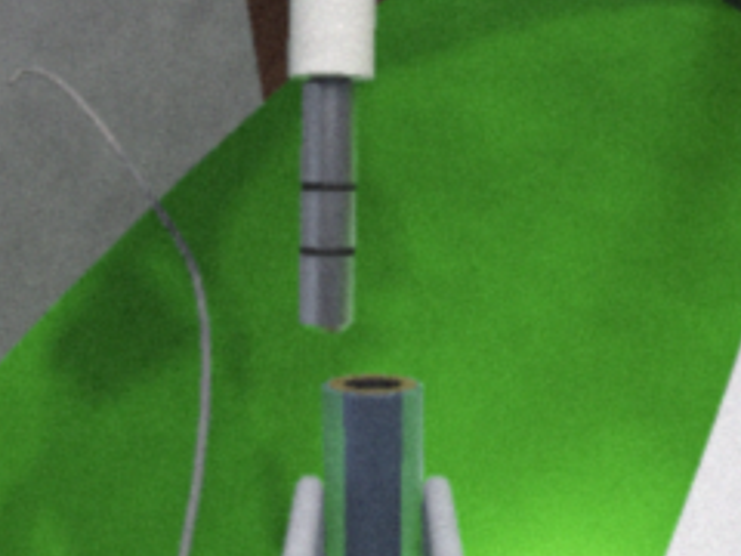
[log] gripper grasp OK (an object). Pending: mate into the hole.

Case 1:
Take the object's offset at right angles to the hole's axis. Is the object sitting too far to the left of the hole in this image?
Yes
